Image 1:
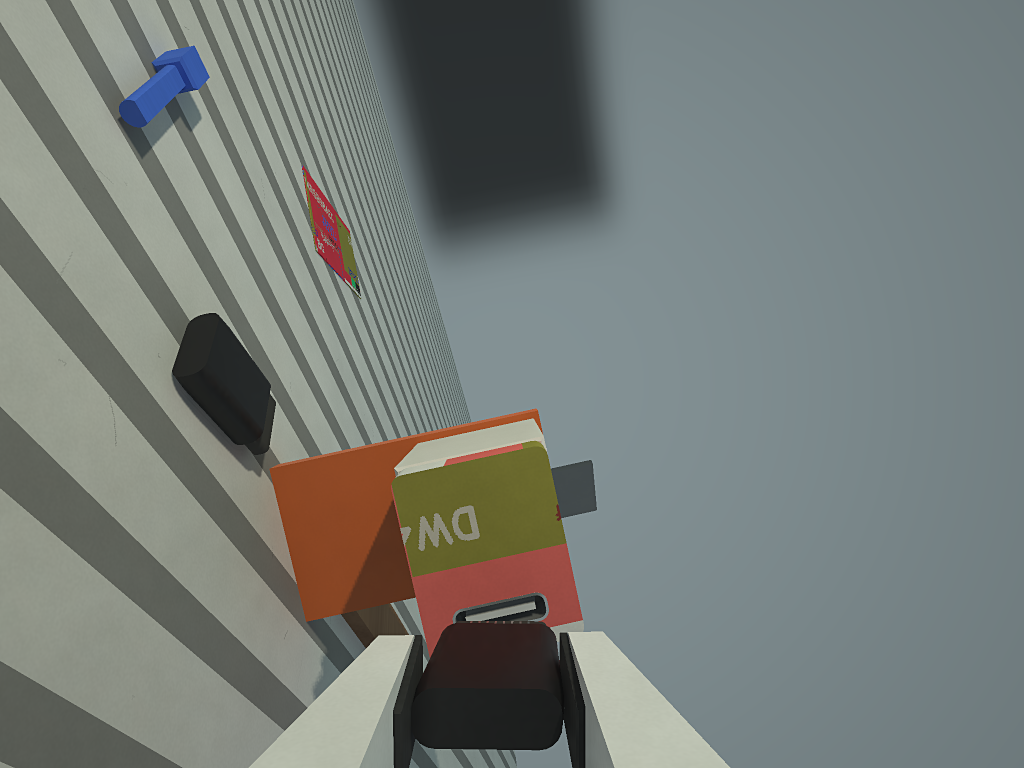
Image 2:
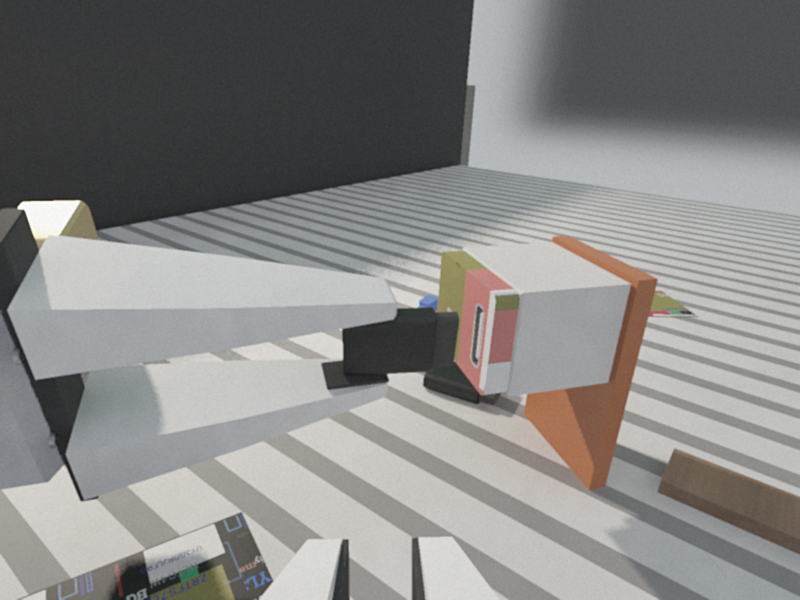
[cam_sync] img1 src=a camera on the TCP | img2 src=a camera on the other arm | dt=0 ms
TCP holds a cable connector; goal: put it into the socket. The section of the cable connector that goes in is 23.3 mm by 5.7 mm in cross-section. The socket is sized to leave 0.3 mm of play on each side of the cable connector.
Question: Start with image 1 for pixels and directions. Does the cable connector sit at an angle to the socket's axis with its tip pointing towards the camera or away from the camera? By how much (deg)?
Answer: 9° away

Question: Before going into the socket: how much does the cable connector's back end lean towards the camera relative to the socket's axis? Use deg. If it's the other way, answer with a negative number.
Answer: 9

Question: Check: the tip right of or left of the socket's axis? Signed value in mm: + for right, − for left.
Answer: -0.2

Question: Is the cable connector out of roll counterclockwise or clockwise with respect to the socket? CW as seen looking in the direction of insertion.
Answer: Clockwise

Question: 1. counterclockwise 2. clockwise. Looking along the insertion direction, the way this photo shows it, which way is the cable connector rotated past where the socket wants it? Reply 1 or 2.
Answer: 2

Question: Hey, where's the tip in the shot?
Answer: (500, 632)

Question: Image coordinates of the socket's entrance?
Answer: (500, 614)

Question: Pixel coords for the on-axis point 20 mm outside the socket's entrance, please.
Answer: (501, 656)

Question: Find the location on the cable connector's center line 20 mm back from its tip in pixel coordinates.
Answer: (494, 666)

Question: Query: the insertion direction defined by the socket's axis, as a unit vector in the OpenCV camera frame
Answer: [-0.02, -0.05, 1.00]

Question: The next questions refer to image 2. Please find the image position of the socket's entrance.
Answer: (477, 336)

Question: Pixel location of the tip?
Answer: (454, 339)

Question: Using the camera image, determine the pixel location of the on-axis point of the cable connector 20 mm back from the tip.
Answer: (401, 341)

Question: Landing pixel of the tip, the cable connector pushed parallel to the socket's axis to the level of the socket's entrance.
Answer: (477, 336)

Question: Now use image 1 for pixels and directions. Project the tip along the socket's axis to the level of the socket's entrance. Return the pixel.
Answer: (500, 615)
